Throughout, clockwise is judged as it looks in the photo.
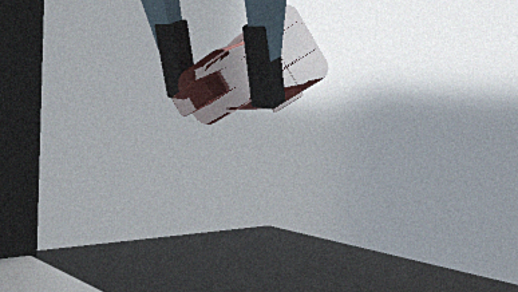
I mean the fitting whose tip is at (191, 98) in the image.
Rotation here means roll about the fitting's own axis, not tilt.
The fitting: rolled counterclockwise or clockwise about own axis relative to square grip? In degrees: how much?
counterclockwise, 31 deg
